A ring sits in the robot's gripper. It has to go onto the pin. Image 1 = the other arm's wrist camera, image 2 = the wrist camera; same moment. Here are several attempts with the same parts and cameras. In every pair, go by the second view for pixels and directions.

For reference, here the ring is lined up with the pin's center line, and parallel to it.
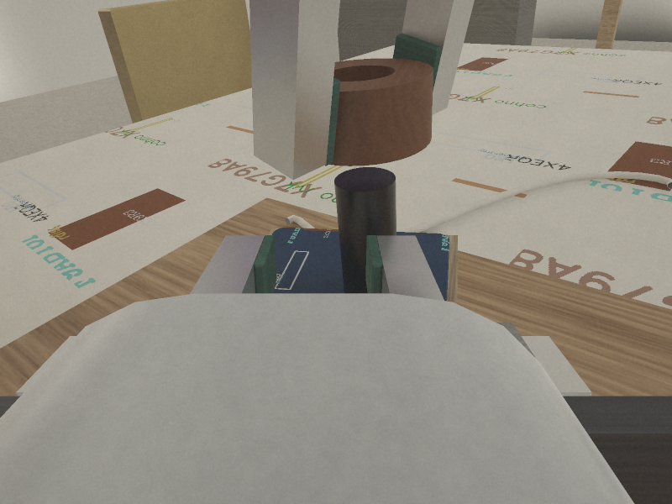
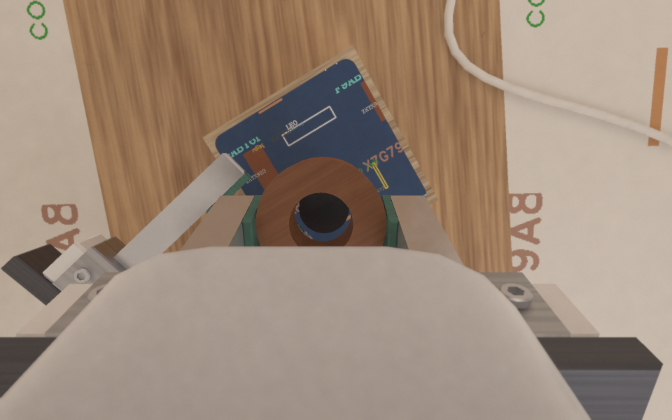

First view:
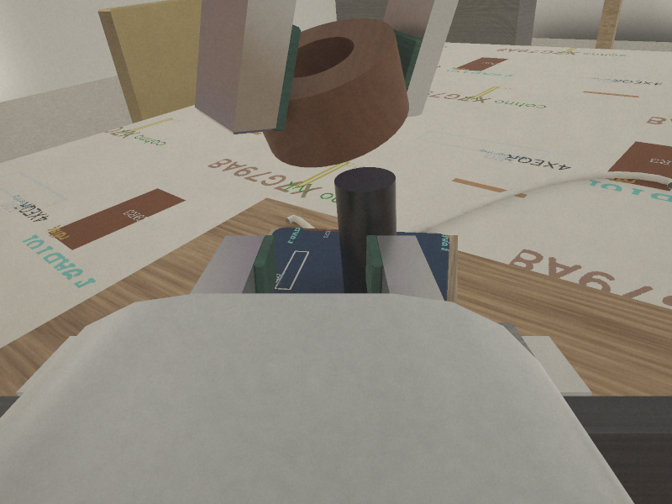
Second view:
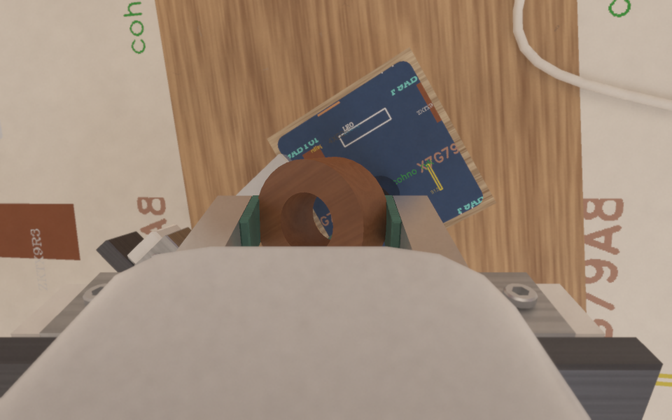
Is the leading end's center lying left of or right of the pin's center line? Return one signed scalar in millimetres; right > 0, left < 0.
-7.8
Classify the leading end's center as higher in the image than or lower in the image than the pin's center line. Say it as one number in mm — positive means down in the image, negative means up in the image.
-0.7
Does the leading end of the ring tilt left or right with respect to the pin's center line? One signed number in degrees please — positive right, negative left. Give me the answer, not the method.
18
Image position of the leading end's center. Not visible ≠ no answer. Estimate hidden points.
(336, 214)

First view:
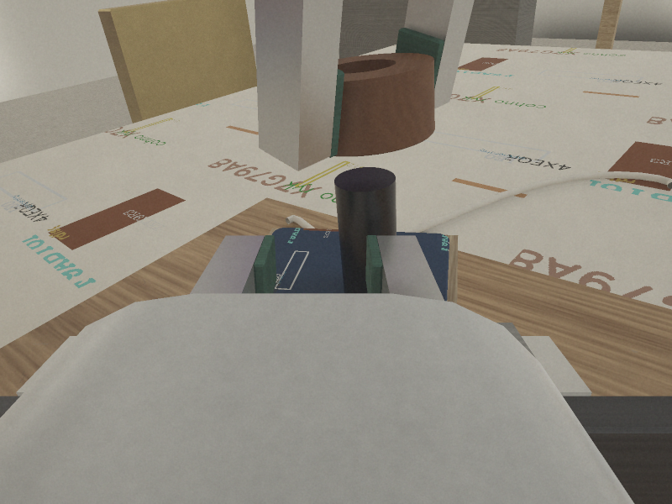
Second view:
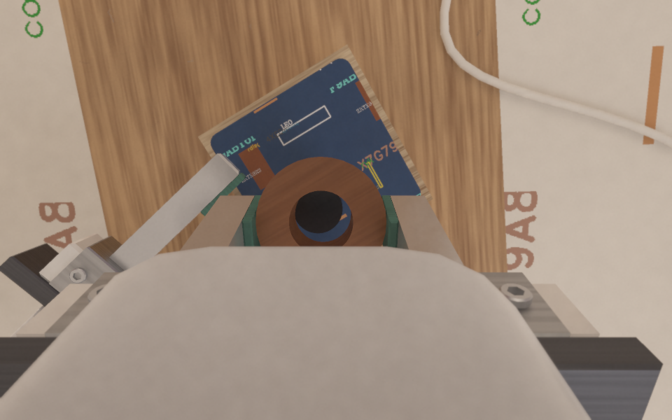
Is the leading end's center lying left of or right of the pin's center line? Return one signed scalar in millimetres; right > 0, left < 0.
2.0
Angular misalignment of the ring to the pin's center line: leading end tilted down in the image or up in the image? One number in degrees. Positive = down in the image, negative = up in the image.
3
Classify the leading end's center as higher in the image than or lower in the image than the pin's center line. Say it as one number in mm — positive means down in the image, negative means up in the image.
-0.4
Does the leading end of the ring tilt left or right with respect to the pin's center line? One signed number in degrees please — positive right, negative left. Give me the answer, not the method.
0
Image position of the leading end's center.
(323, 214)

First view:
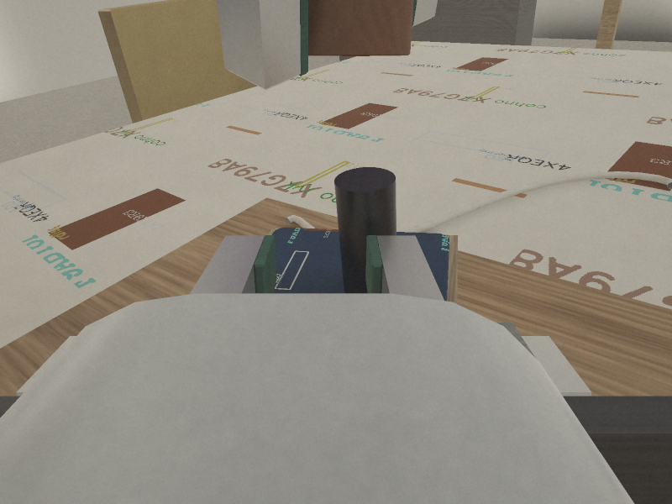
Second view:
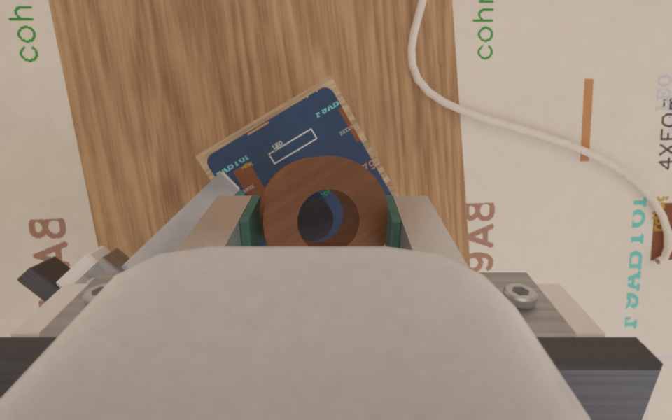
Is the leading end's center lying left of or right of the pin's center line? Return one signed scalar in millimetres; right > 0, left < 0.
0.2
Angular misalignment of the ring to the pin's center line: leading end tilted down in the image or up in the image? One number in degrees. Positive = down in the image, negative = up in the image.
2
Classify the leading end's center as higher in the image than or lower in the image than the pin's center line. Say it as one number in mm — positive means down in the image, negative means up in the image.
-6.4
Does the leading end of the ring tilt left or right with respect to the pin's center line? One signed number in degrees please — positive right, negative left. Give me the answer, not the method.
-9
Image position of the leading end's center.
(315, 214)

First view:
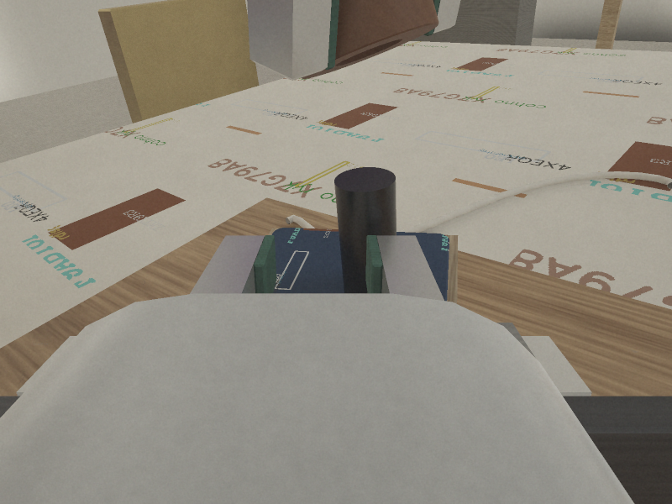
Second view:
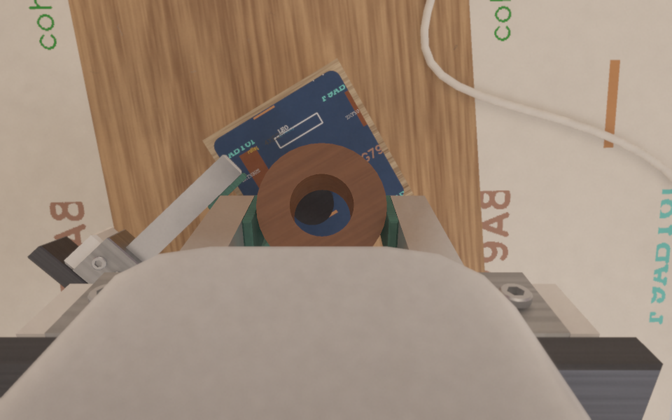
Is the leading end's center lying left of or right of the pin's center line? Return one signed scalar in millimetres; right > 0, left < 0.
4.0
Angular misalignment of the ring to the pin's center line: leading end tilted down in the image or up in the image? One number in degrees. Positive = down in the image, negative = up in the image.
21
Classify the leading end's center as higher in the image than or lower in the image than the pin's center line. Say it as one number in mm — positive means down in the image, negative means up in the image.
-0.4
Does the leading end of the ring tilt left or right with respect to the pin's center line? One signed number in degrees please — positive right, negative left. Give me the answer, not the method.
0
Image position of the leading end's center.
(322, 216)

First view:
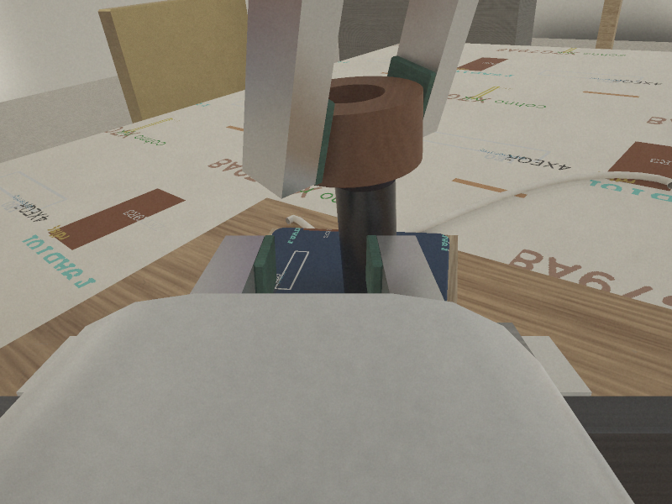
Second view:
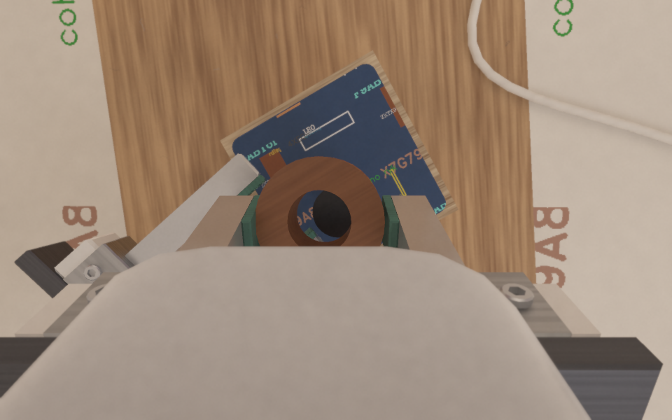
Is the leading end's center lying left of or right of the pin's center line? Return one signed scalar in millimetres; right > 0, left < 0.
-3.7
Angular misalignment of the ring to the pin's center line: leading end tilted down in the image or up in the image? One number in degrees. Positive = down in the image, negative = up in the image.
0
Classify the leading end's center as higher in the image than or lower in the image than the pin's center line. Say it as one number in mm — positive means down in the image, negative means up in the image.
-0.1
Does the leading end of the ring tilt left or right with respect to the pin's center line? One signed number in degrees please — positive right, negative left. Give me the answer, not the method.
0
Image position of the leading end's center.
(324, 214)
